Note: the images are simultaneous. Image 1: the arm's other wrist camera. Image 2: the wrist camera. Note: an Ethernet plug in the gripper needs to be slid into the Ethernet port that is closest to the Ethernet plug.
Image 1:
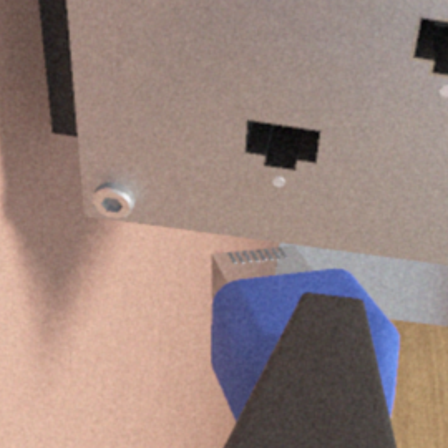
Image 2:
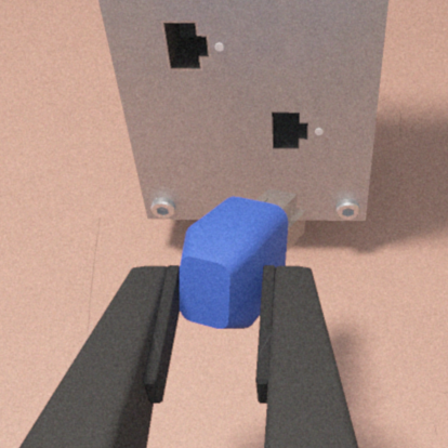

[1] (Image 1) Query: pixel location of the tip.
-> [252, 270]
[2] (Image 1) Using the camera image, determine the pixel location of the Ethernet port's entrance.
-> [282, 142]
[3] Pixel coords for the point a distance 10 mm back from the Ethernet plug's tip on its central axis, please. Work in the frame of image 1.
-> [272, 303]
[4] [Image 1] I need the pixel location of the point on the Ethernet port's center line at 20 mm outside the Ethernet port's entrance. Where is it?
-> [264, 223]
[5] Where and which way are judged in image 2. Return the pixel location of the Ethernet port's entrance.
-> [285, 131]
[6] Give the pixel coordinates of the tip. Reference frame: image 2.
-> [281, 215]
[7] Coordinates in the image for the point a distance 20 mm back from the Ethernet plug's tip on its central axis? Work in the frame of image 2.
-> [243, 253]
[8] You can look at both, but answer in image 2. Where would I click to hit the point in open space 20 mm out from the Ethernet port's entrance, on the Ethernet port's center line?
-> [283, 184]
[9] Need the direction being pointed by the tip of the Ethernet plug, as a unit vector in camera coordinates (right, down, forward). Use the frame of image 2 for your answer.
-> [0.33, -0.26, 0.91]
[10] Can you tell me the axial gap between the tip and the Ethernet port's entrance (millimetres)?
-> 30
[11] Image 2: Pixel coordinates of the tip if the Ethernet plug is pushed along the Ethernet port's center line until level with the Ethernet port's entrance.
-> [285, 131]
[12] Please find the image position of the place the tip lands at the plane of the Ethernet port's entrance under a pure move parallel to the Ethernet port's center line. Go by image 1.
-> [282, 141]
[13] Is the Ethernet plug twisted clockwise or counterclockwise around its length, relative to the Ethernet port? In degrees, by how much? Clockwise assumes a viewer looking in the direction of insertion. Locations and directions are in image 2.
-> 1° counterclockwise
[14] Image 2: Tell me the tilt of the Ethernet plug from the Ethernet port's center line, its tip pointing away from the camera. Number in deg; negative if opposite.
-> +23
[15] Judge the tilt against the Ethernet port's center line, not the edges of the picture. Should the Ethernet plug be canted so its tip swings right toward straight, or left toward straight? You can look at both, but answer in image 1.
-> Right
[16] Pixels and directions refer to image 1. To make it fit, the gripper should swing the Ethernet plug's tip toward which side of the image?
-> Right
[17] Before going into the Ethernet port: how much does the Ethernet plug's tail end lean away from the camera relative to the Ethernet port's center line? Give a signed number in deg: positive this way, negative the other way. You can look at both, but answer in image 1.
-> -23
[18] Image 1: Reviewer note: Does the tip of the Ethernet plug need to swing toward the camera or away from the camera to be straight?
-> The tip needs to swing 23° toward the camera.
